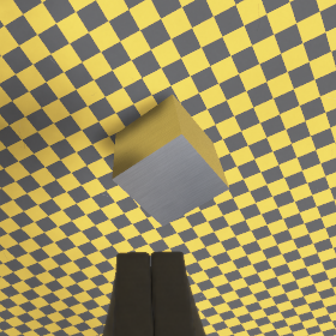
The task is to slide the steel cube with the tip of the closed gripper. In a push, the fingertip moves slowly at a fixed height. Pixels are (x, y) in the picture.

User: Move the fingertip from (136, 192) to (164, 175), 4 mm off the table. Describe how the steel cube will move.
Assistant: It slides, and turns counterclockwise by about 20° (seen from above).
